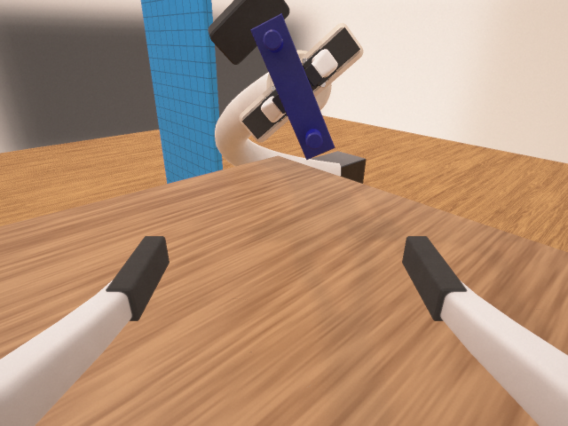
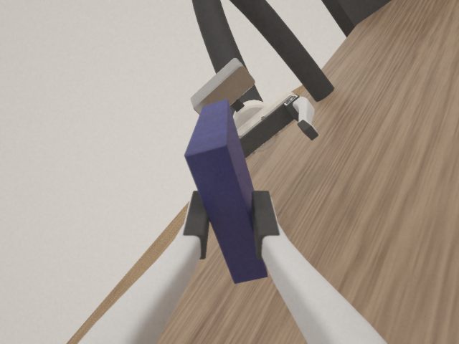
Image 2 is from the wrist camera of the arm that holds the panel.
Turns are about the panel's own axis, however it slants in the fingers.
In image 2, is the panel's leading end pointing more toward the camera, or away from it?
Away

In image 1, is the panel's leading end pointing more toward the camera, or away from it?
Toward

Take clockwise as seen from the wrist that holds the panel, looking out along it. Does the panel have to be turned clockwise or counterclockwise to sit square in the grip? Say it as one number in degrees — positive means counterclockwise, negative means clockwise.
-16
